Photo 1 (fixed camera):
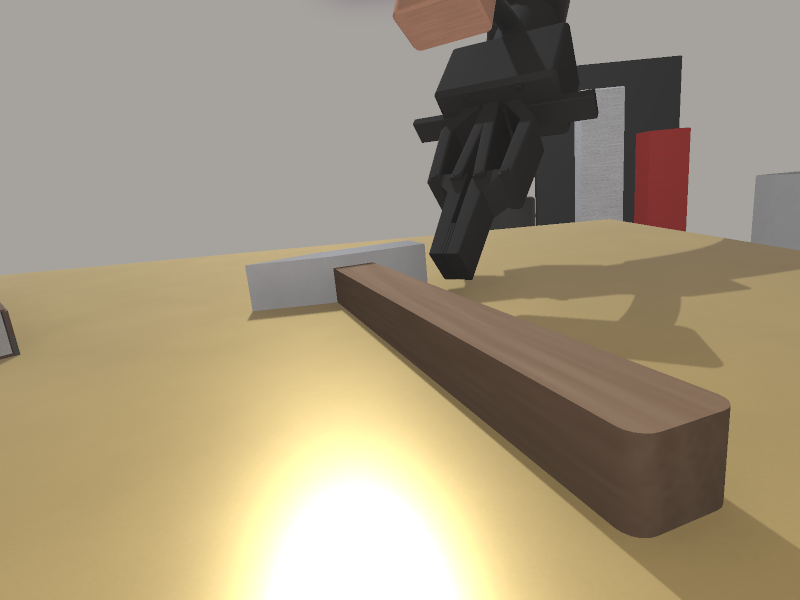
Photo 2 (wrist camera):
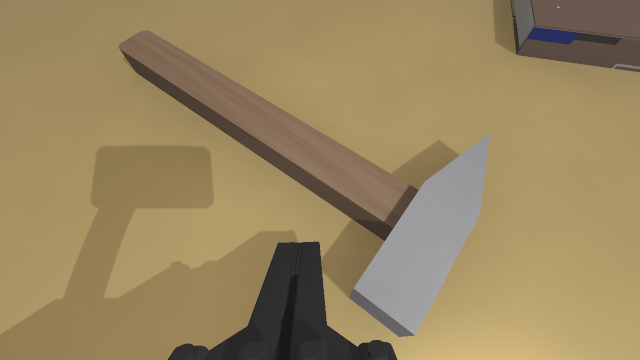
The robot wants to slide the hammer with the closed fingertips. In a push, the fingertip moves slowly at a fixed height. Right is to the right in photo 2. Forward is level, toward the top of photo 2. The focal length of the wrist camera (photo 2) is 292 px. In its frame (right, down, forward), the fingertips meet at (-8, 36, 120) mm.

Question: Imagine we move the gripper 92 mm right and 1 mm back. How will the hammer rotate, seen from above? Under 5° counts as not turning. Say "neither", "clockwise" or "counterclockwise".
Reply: counterclockwise

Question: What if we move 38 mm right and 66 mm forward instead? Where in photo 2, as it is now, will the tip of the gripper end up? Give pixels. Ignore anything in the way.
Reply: (377, 138)

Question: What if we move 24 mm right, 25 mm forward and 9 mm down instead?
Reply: (352, 218)
